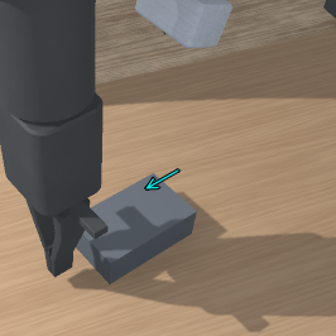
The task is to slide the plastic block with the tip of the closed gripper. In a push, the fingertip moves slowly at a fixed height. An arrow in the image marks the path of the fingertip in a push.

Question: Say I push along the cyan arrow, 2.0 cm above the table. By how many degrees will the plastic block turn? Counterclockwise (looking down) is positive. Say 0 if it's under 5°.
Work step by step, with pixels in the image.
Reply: The push goes from (178, 170) to (147, 187).
In the image, it goes mostly left.
The center of mass is at (132, 226). Projected to the push's height, it's at (132, 221).
The push's line passes above the center of mass.
Pushing left, above the center of mass, turns it counterclockwise.
Answer: 7
